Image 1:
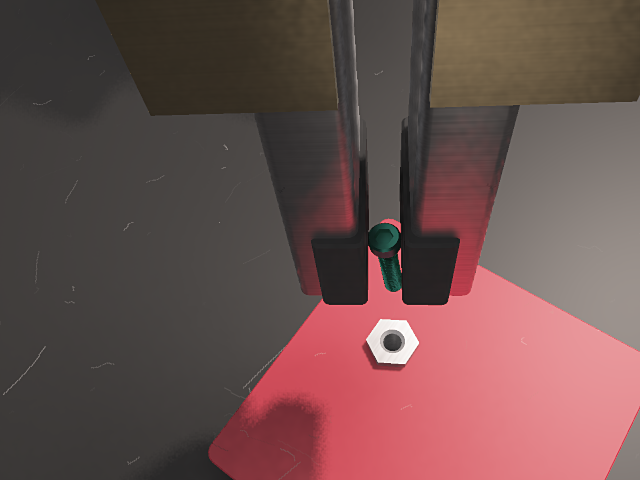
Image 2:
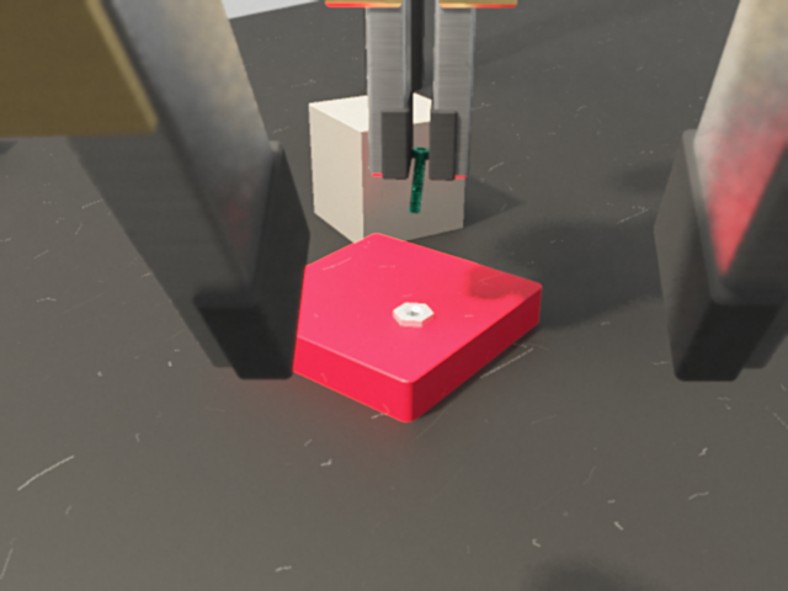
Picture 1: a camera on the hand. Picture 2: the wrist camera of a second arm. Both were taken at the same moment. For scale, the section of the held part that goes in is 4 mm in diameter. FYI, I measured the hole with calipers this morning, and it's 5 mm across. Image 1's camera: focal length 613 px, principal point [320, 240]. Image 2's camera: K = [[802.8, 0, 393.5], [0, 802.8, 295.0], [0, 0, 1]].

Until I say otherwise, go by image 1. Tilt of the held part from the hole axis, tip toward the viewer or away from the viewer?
Away
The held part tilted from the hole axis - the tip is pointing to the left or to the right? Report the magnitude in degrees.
5° right
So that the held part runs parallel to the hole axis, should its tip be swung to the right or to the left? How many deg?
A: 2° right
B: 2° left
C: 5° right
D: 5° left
D
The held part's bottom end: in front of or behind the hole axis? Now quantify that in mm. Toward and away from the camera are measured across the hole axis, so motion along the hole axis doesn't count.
1 mm in front
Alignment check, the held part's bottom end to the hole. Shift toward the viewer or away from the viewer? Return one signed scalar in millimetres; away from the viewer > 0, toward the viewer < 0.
1
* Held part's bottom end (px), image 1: [393, 284]
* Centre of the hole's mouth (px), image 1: [392, 341]
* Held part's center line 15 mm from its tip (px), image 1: [387, 251]
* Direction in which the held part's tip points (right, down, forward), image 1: [0.19, 0.47, 0.86]
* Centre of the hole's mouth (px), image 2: [413, 311]
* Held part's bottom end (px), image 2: [414, 211]
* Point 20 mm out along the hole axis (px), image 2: [413, 259]
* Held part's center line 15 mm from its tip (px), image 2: [419, 168]
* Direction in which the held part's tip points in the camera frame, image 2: [-0.09, 0.89, 0.44]
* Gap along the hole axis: 37 mm
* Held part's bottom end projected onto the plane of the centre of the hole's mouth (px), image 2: [413, 310]
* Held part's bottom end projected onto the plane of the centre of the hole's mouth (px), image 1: [392, 345]
